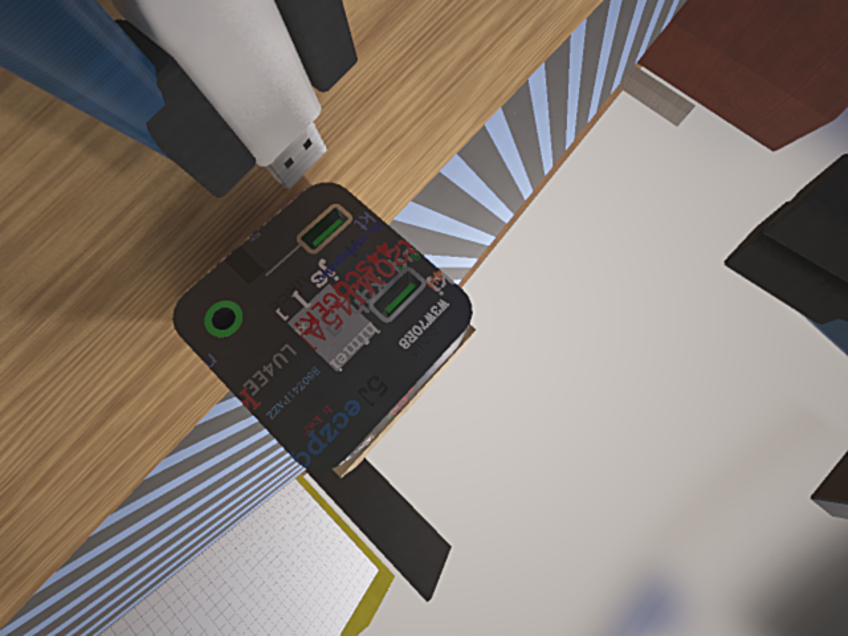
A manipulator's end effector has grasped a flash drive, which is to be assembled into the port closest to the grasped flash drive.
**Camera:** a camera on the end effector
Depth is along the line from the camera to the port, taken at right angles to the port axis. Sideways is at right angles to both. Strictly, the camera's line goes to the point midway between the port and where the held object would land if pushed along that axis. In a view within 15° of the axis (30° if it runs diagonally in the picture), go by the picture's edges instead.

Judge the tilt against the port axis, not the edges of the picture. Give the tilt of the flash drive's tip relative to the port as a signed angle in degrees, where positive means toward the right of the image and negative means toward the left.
+5°

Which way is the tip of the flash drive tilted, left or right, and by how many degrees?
Right, 5 degrees

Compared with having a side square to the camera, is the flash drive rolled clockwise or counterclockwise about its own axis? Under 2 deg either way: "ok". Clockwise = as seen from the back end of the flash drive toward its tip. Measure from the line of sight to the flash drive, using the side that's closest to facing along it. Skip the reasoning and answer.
Counterclockwise

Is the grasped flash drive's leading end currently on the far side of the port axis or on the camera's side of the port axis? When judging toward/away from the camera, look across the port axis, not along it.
Far side

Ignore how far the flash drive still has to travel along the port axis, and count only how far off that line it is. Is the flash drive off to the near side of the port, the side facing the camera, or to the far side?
far

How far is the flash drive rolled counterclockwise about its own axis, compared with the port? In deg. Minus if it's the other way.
+2

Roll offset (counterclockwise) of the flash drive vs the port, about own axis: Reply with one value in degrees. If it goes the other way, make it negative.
+2
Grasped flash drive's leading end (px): (301,164)
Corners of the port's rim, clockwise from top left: (299,238), (335,206), (349,218), (313,251)
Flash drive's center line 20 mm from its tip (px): (254,90)
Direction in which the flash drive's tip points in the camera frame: [0.06, 0.19, 0.98]
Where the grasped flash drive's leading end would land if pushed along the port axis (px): (324,214)
